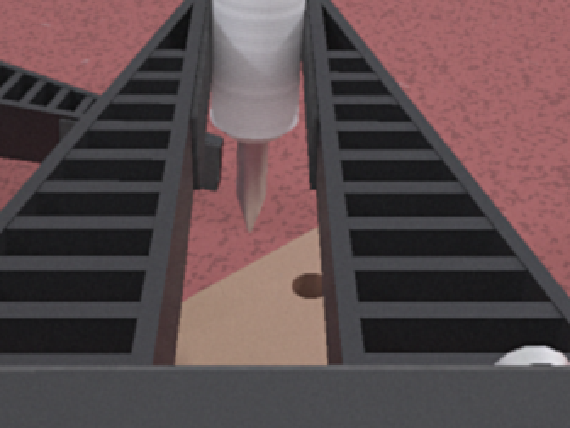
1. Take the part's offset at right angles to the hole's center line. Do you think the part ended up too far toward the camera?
Yes

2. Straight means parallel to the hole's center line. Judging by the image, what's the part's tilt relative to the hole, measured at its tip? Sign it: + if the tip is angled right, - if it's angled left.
-4°

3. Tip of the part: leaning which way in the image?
Left

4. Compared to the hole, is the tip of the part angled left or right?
Left.

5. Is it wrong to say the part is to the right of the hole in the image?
Yes

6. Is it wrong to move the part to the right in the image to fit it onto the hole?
No
